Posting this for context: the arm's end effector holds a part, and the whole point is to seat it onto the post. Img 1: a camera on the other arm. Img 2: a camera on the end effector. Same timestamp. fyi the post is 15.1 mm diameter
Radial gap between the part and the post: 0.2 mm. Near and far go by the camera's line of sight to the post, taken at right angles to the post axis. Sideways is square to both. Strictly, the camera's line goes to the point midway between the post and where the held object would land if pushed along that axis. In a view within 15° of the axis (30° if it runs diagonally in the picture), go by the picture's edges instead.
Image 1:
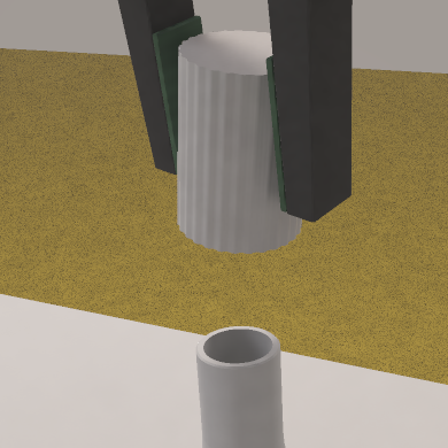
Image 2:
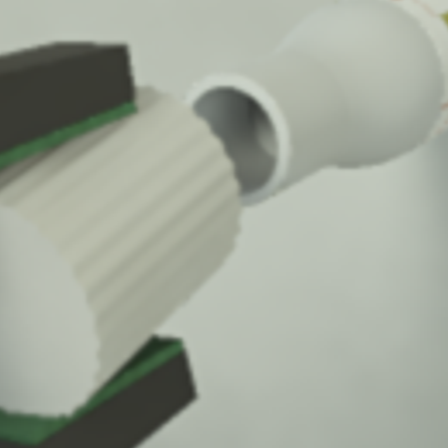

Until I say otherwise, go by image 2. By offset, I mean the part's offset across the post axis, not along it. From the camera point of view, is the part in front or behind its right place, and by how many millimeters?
In front, 2.1 mm

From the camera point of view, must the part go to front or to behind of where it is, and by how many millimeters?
To behind, 2.1 mm

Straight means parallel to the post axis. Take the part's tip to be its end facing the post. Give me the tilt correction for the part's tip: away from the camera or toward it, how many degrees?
Away from the camera, 5°

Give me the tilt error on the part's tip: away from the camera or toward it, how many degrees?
Toward the camera, 5°

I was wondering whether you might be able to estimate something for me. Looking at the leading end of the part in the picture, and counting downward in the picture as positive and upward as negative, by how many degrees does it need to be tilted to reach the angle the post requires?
+8°

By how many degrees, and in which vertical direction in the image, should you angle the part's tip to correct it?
8° down
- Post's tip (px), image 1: (238, 345)
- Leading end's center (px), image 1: (239, 221)
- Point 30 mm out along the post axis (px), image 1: (229, 185)
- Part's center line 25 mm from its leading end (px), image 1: (246, 80)
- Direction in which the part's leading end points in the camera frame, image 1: [-0.06, 0.85, 0.52]
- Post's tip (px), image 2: (231, 141)
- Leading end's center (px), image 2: (153, 184)
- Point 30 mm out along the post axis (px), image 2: (102, 200)
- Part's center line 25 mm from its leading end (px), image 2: (26, 288)
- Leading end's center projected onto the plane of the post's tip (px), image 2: (247, 139)
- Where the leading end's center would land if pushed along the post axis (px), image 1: (245, 340)
